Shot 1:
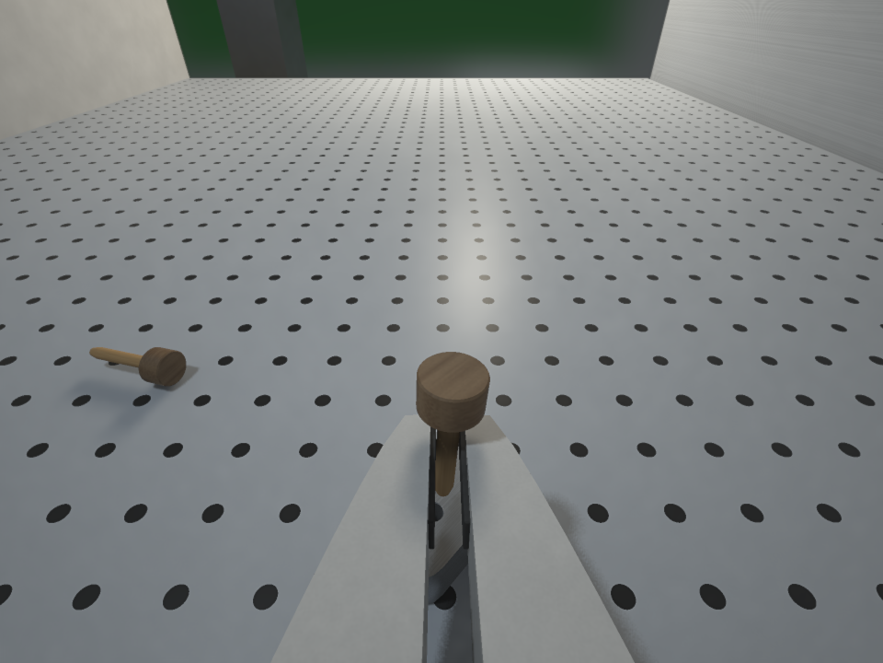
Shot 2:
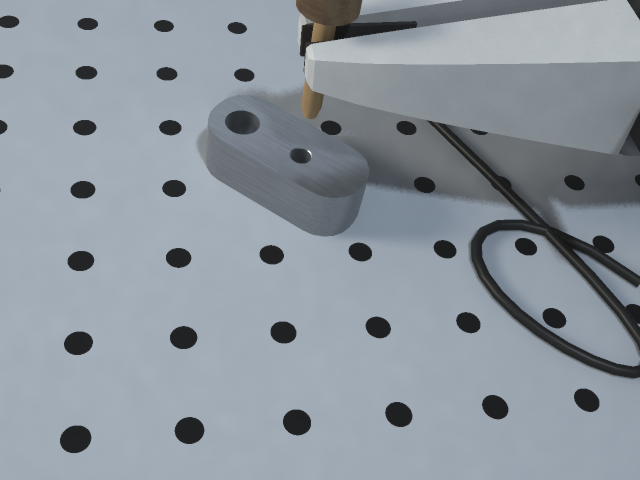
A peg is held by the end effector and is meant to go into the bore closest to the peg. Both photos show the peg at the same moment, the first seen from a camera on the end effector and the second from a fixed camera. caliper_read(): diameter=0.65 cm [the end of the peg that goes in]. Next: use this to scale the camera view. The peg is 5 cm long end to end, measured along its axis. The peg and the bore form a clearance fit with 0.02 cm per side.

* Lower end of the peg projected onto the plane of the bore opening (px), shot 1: [442, 515]
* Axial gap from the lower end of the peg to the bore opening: 15.0 mm
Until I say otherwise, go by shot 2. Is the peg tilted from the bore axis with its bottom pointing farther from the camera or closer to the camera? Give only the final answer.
Closer
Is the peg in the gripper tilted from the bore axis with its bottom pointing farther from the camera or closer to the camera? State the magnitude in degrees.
Closer, 3 degrees
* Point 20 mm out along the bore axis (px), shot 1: [432, 476]
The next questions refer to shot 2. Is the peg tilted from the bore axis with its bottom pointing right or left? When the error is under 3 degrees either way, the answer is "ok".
ok
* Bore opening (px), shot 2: [300, 155]
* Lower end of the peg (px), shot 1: [443, 490]
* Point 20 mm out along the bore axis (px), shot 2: [309, 109]
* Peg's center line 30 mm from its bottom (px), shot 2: [323, 34]
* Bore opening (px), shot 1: [433, 511]
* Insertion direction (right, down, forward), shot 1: [0.00, 0.80, 0.61]
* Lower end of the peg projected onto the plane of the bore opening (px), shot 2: [303, 148]
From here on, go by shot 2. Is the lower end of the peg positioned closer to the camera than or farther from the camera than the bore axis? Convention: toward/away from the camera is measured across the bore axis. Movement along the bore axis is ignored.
Farther
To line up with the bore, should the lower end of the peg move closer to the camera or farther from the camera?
Closer
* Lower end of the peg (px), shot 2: [310, 114]
